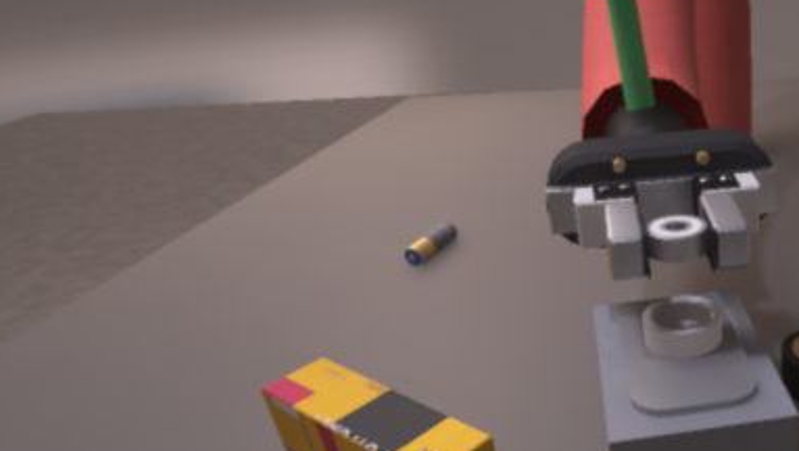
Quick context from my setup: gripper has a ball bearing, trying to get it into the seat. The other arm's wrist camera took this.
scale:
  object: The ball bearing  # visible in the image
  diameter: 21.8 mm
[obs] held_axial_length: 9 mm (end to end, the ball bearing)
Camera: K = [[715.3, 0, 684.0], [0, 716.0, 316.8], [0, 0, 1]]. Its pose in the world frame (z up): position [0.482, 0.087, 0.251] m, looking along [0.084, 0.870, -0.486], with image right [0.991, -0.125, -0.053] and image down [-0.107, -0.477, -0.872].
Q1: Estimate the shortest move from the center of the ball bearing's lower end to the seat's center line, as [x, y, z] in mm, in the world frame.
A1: [0.0, 0.0, 0.0]
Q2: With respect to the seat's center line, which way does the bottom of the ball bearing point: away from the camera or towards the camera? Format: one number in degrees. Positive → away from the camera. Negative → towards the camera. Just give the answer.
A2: 0
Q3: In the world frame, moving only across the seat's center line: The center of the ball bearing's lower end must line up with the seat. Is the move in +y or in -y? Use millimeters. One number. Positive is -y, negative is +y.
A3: 0
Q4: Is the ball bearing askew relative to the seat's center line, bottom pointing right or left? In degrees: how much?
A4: 0°
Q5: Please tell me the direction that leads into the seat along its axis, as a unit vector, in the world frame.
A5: [0.00, 0.00, -1.00]
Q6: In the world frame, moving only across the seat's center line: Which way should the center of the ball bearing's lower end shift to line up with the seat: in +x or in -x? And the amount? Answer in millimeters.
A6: 0 mm
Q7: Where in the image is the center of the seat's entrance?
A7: (681, 313)
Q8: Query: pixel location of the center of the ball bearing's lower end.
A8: (677, 250)
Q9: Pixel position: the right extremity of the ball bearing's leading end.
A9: (708, 248)
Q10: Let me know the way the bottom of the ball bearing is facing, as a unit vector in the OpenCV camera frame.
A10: [0.05, 0.87, 0.49]
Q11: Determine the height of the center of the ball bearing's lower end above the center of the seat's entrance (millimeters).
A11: 26 mm
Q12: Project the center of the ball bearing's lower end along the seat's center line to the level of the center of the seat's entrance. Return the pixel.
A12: (681, 313)
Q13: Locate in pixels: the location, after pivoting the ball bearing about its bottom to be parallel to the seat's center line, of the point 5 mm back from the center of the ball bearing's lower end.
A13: (676, 237)
